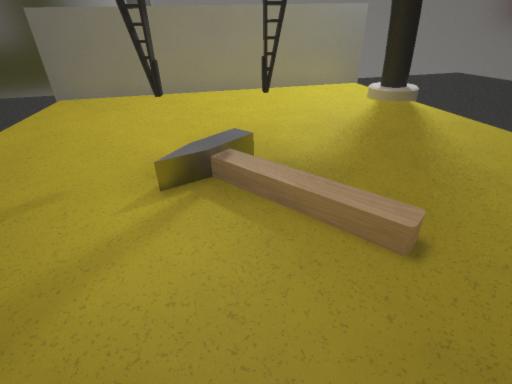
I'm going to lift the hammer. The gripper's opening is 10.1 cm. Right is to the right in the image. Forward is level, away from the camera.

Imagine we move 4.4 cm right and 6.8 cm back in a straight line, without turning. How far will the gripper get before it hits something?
All the way
